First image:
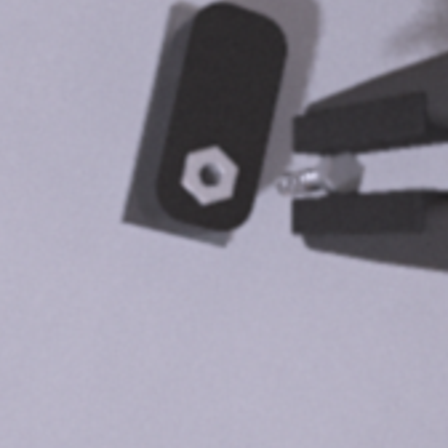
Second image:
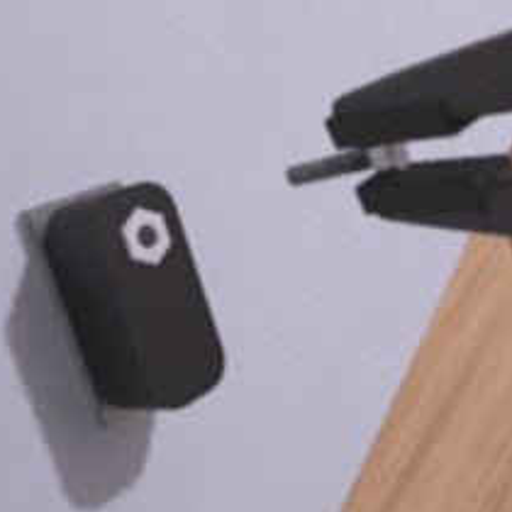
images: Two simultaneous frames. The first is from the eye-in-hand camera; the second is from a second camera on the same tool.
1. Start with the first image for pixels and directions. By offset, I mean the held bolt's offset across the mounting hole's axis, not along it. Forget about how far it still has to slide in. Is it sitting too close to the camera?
Yes
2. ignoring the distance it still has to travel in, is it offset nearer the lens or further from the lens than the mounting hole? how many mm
nearer the lens, 2.3 mm
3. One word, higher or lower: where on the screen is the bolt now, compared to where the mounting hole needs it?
lower
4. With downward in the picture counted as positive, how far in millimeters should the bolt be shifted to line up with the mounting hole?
-5.2 mm
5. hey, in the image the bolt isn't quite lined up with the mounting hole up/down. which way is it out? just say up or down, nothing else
down
